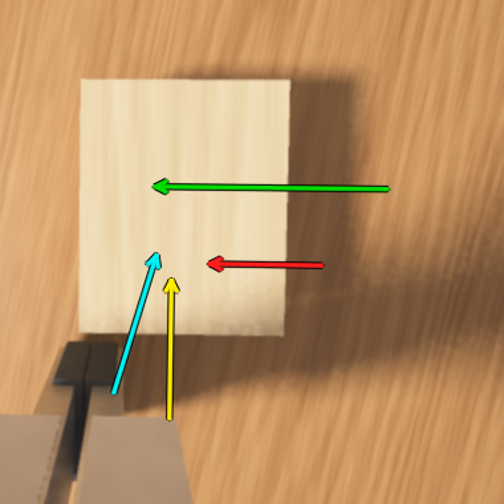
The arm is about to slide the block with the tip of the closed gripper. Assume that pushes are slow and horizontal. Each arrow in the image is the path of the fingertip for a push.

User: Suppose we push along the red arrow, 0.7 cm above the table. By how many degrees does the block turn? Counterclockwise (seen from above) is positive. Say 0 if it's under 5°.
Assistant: -13
